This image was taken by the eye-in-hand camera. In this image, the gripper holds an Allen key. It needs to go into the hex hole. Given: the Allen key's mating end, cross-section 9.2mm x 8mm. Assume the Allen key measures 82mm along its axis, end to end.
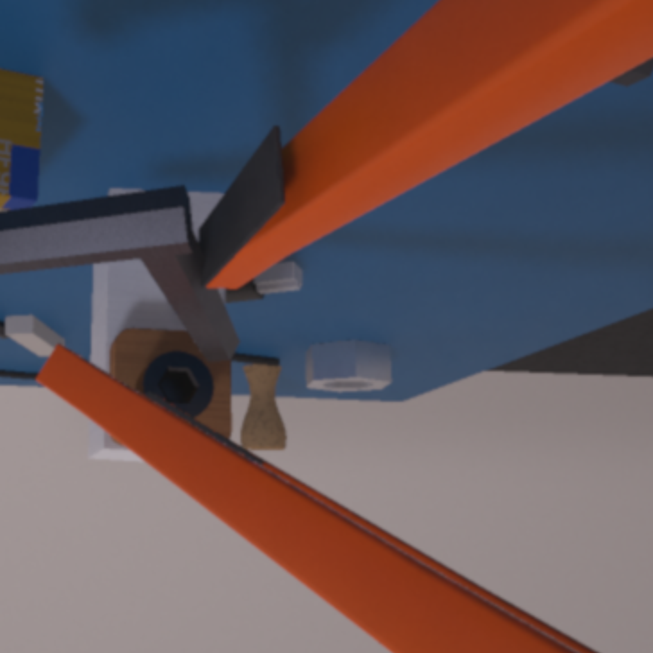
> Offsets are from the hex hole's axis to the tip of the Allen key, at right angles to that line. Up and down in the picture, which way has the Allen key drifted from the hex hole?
Up
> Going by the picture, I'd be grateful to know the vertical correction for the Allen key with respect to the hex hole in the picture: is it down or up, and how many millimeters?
Down, 1.1 mm
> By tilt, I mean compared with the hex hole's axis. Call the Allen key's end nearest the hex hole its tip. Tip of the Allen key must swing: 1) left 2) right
1
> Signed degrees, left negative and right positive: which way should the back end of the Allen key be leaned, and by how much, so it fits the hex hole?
+22°
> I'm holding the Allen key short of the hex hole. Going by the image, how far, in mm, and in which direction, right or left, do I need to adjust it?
2.4 mm, right
